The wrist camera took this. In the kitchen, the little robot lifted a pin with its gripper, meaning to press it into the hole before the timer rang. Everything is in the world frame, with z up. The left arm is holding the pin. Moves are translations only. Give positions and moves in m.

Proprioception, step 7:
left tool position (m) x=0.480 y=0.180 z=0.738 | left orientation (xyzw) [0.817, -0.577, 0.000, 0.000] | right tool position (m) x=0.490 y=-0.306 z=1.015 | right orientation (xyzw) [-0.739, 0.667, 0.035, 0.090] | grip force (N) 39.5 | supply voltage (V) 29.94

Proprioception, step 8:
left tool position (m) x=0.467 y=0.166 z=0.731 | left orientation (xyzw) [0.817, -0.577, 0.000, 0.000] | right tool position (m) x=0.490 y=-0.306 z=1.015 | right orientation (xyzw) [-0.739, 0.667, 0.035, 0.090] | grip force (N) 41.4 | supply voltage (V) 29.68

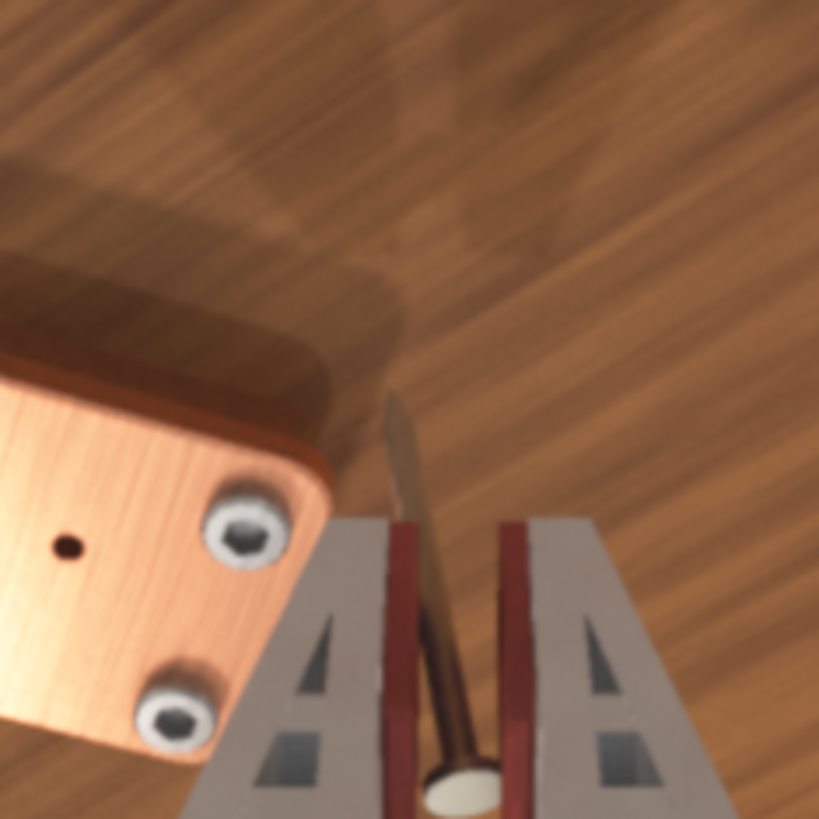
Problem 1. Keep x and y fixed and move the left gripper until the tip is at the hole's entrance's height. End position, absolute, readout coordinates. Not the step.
x=0.467 y=0.166 z=0.728
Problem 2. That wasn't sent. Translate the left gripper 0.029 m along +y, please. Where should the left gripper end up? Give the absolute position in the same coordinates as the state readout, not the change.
x=0.467 y=0.195 z=0.731
